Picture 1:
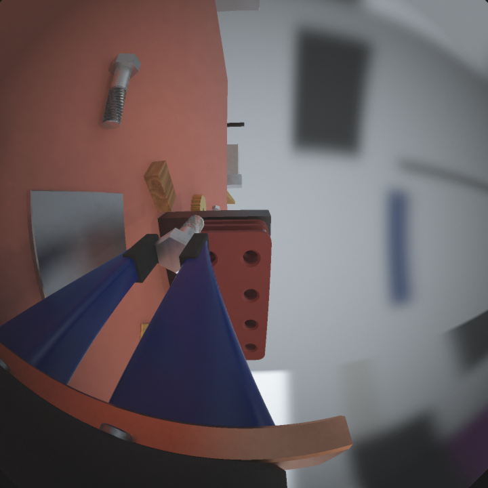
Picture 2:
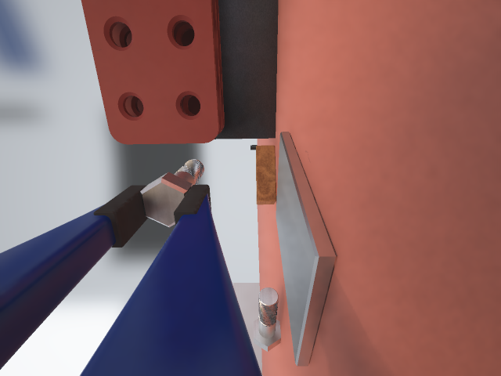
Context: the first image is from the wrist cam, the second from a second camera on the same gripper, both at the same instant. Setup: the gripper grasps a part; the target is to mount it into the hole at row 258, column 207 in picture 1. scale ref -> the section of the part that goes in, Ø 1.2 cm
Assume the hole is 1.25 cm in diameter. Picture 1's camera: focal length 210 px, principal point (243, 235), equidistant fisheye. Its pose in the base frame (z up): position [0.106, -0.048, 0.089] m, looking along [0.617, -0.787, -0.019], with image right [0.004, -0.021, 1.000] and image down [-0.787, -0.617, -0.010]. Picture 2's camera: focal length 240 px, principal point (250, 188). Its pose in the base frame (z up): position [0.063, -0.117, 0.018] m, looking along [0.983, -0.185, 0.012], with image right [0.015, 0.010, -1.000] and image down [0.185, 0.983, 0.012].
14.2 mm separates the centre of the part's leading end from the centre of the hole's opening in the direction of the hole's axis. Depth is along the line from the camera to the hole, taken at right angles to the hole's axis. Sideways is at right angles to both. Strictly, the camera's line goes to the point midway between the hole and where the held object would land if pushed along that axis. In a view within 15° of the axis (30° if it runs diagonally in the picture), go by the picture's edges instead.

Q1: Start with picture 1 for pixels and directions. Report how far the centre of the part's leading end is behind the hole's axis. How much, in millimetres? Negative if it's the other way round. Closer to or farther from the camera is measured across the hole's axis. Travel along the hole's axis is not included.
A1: -29

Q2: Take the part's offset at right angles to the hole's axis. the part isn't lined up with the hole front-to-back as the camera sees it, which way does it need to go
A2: back, away from the camera

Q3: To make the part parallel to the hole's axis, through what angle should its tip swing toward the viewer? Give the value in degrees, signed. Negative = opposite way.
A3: 0.4

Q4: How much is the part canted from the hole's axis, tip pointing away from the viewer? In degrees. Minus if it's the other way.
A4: 0.4
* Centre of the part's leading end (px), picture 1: (196, 222)
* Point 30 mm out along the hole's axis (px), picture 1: (200, 278)
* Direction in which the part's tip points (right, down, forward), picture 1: [0.01, -0.35, 0.94]
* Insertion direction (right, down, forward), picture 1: [0.01, -0.36, 0.93]
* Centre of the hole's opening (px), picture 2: (189, 105)
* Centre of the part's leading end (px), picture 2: (194, 168)
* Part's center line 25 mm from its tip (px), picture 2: (183, 182)
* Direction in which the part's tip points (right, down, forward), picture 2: [0.01, -0.35, 0.94]
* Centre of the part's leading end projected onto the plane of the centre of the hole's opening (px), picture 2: (199, 162)
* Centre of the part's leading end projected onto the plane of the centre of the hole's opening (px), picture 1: (200, 217)
